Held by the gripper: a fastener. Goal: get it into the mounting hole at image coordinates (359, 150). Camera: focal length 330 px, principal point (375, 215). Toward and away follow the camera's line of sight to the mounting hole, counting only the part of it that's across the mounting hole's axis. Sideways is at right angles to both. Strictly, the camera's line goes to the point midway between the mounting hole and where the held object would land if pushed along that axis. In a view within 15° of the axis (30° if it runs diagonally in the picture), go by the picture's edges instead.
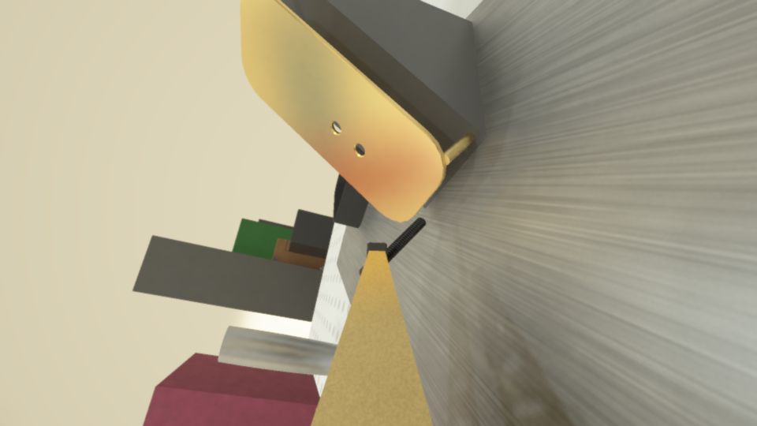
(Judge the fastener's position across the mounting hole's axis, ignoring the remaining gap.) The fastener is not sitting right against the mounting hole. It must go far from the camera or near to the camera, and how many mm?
Far from the camera, by 12 mm.
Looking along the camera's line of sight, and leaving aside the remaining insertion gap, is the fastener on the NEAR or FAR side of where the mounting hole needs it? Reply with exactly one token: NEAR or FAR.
NEAR
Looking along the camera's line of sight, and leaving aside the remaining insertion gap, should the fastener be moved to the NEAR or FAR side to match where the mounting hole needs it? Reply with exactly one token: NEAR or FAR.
FAR
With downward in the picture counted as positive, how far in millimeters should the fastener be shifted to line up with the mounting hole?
-45 mm
